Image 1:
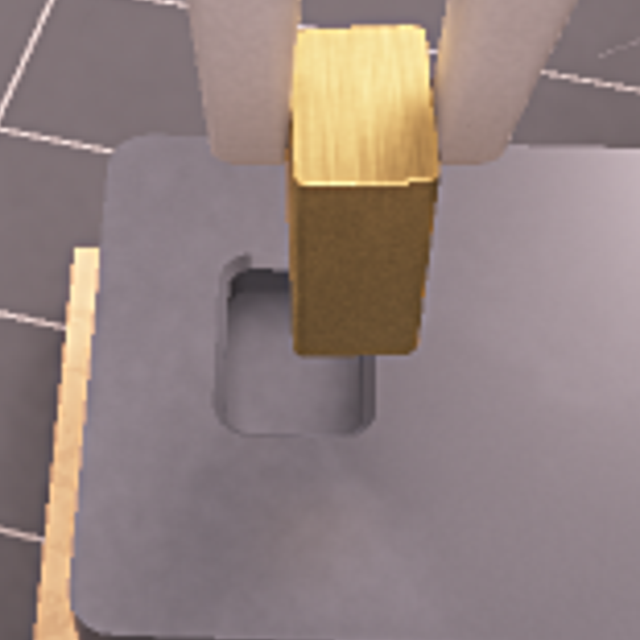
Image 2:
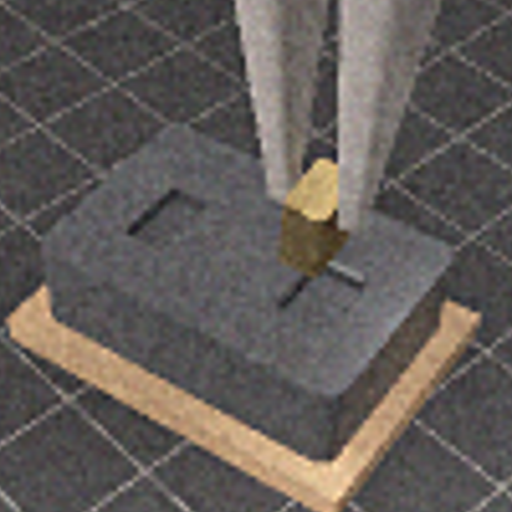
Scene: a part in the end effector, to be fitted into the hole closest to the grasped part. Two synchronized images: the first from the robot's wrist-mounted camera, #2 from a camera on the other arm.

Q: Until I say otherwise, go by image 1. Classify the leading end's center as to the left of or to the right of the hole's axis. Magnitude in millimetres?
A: right, 4.9 mm
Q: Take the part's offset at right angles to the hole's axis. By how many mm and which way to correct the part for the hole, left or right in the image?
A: 4.9 mm left
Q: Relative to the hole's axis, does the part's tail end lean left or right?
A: left
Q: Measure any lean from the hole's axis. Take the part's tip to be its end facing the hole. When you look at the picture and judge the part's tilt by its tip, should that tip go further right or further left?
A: The tip should go further left.
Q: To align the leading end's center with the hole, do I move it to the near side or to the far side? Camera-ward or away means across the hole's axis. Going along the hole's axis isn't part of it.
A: far side
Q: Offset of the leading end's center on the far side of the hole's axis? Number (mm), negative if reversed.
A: -1.6
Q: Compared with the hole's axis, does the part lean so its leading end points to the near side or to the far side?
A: near side
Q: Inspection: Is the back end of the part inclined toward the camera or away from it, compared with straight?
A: The back end is inclined 2° away from the camera.
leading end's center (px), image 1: (350, 281)
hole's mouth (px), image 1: (295, 343)
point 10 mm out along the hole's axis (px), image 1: (301, 282)
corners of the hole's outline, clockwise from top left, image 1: (229, 261), (363, 265), (365, 430), (222, 426)
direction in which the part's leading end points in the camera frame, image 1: [0.05, 0.48, 0.88]
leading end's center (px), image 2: (314, 247)
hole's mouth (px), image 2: (322, 294)
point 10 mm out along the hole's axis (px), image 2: (325, 267)
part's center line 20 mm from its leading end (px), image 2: (321, 193)
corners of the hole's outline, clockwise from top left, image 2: (320, 258), (368, 281), (324, 331), (276, 307)
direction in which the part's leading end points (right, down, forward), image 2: [0.01, 0.59, 0.81]
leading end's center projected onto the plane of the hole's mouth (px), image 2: (311, 281)
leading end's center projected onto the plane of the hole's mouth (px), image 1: (339, 360)
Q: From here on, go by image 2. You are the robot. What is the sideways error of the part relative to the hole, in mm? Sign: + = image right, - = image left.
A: -3.3 mm
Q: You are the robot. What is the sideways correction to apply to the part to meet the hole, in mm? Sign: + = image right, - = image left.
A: +3.3 mm
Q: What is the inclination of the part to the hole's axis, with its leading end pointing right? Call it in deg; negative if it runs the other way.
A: -1
